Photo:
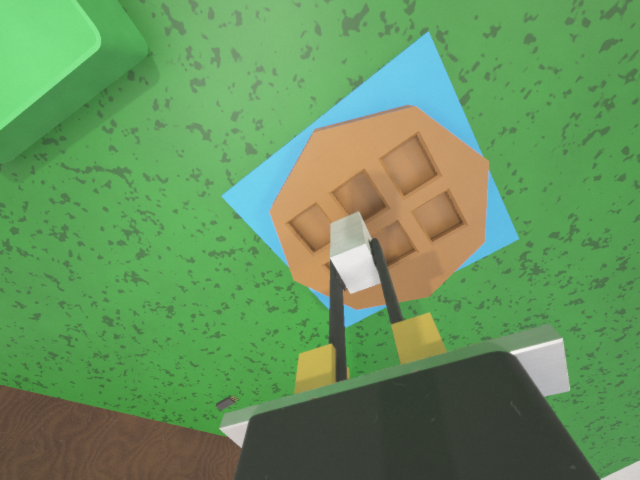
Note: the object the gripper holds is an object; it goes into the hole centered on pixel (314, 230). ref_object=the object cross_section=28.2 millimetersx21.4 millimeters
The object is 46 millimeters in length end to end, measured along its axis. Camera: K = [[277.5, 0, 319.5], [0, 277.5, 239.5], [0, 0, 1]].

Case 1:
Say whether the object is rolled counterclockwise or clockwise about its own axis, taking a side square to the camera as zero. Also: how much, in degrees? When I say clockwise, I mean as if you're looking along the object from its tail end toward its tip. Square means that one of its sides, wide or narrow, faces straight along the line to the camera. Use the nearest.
17 deg counterclockwise

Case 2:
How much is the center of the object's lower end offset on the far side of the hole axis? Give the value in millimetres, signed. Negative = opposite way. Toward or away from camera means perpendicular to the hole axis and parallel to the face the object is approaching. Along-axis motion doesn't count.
-7.7
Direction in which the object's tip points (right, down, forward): [0.04, -0.48, 0.88]

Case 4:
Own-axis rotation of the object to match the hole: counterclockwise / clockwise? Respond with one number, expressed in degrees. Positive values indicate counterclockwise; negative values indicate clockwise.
9

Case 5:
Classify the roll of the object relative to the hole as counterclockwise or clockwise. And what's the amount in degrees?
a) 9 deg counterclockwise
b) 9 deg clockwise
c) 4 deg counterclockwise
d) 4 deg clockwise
b
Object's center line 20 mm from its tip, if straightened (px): (355, 247)
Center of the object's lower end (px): (352, 233)

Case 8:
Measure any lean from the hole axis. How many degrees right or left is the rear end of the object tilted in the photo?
2° left.
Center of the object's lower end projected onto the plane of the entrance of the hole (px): (349, 218)
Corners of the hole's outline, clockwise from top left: (287, 224), (315, 204), (341, 237), (313, 254)
